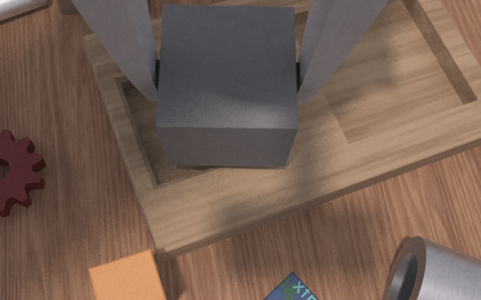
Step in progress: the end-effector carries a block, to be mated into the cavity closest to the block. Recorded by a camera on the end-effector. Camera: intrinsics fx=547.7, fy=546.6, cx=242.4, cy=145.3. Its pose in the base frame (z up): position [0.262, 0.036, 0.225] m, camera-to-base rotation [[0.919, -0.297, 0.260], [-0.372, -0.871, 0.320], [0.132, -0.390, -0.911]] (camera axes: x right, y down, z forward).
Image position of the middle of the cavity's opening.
[194, 113]
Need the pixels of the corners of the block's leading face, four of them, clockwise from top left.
[173, 61], [282, 63], [284, 166], [168, 165]
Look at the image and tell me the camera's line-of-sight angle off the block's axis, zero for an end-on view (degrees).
22.8
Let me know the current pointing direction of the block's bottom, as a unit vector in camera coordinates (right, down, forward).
[-0.03, 0.33, 0.94]
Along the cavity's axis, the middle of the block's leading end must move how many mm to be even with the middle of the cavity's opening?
10.4 mm
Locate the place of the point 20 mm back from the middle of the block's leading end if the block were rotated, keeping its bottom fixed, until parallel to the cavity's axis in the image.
[233, 88]
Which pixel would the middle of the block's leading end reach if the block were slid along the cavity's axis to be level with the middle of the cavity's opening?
[224, 123]
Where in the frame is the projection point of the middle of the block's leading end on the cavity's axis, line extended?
[195, 102]
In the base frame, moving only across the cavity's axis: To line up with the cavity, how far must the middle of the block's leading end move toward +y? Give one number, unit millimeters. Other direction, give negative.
8.3
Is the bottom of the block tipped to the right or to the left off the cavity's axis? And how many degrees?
5.2° right
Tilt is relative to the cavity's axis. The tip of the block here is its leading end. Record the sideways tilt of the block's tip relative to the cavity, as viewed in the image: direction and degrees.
Right, 5.2°
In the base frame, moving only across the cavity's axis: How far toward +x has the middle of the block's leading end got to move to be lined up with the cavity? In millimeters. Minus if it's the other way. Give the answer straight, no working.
-10.5
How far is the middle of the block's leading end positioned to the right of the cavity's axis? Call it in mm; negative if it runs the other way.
13.3
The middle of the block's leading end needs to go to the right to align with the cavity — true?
no
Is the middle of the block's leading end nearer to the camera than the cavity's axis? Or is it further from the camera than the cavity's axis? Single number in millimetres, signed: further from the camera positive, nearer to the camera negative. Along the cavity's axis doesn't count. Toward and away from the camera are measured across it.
-2.0
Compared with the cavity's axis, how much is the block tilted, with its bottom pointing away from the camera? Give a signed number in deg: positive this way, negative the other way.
4.6
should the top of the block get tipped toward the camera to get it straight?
no
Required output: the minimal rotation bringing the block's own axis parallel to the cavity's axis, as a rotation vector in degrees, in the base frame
[-1, 7, 0]
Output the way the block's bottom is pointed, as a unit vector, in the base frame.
[0.12, 0.02, -0.99]
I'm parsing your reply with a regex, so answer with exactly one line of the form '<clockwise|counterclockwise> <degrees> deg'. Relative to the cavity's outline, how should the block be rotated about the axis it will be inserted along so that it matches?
counterclockwise 21.9 deg
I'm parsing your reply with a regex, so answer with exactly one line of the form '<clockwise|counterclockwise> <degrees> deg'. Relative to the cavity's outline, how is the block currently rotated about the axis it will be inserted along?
clockwise 21.9 deg
